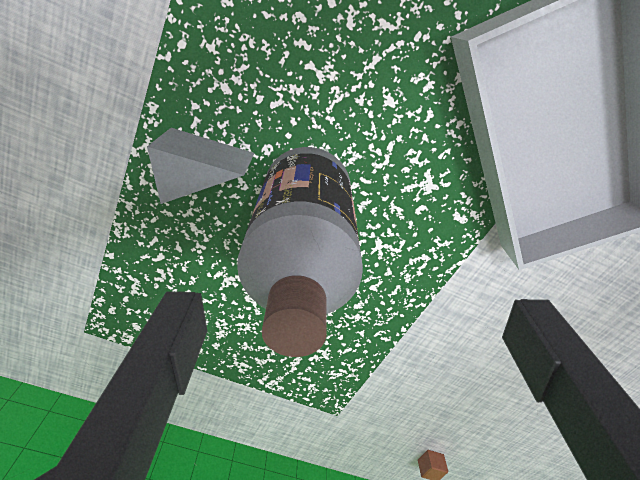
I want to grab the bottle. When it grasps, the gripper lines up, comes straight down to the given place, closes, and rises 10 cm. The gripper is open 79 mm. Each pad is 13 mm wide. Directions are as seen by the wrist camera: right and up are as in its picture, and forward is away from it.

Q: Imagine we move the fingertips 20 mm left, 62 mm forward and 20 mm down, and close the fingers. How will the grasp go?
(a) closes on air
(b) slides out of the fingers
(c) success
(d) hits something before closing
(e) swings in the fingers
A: a

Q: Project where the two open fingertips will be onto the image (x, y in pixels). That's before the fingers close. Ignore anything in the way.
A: [199, 333] and [388, 337]
